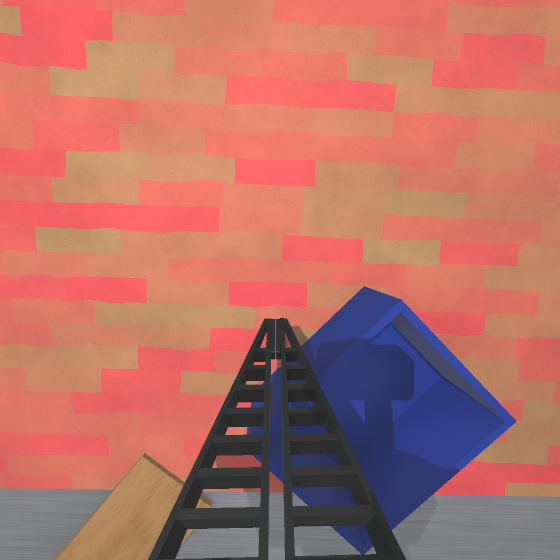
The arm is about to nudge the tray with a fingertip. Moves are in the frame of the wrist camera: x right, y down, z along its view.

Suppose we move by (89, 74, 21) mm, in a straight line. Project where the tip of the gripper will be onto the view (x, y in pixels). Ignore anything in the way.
(421, 437)

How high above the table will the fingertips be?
17 mm

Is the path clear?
No.

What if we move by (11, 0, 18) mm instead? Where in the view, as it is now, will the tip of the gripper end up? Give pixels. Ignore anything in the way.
(295, 317)

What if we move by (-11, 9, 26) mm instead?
(259, 330)
